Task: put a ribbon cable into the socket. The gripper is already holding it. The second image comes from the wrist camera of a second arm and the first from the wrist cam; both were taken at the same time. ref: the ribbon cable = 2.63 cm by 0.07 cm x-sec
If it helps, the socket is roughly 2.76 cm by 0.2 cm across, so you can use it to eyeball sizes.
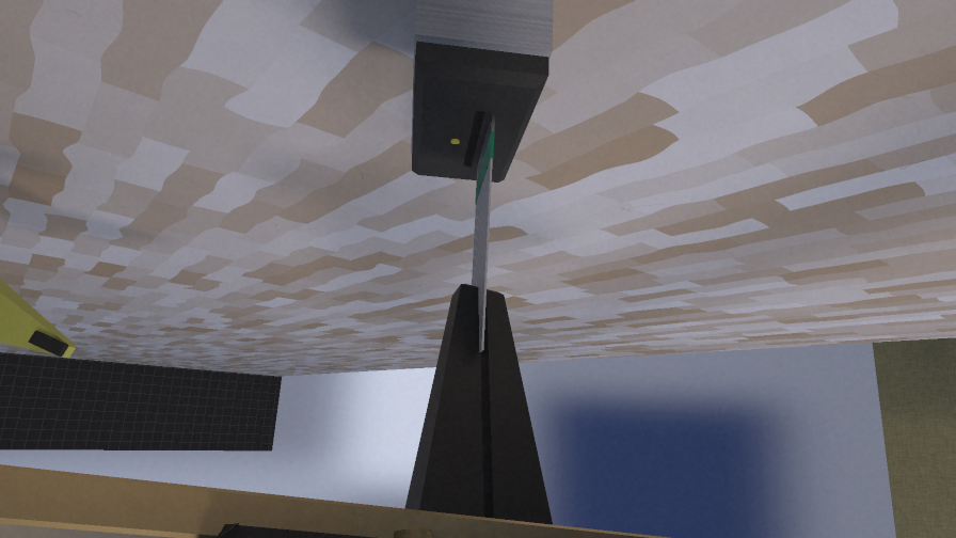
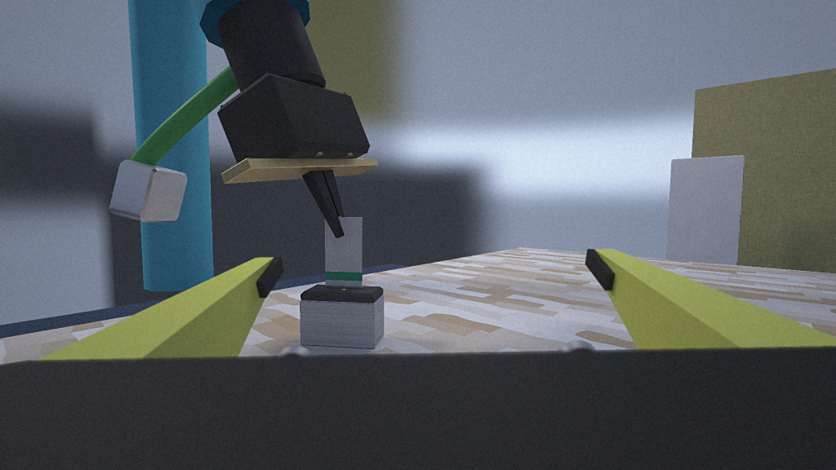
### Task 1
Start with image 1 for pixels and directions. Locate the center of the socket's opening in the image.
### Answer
(473, 142)
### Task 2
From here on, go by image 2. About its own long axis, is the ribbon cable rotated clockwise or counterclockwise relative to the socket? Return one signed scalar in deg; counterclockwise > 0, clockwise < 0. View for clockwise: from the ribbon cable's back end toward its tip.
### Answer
0.4
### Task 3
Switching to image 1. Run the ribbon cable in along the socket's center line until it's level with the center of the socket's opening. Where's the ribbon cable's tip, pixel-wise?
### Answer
(485, 138)
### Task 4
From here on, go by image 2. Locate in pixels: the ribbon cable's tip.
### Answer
(343, 286)
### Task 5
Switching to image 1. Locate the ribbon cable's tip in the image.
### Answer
(485, 142)
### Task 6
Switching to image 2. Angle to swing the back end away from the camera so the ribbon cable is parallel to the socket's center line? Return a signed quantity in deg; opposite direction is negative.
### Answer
0.0
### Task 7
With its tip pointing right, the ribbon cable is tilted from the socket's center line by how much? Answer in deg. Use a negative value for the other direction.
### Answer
0.0
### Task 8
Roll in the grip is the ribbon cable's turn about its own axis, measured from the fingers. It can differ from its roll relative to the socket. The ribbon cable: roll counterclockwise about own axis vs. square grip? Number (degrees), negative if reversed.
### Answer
15.9
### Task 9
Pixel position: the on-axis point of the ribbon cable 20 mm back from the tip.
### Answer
(343, 257)
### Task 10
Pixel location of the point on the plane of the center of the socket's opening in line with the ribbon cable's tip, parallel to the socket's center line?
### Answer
(343, 287)
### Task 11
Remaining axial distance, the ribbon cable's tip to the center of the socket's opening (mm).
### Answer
1 mm
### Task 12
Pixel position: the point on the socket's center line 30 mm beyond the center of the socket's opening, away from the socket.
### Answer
(345, 245)
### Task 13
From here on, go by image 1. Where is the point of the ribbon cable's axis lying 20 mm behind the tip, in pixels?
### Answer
(481, 226)
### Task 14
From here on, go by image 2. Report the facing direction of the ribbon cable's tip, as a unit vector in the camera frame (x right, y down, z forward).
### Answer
[-0.01, 1.00, 0.08]
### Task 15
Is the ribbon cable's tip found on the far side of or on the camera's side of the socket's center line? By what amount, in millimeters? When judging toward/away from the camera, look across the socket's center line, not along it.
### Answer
far side, 3 mm
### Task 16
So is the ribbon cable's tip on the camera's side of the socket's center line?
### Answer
no
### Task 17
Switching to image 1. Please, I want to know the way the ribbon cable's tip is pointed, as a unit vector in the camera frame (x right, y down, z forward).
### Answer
[0.05, -0.97, 0.25]
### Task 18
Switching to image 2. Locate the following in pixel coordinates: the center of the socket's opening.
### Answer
(346, 288)
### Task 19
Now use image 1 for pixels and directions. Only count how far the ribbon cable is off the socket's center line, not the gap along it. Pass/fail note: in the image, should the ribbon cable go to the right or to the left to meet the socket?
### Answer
To the left
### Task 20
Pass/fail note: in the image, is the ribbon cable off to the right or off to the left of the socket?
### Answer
Off to the right
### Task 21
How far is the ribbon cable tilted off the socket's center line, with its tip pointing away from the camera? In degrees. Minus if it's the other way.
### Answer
0.0
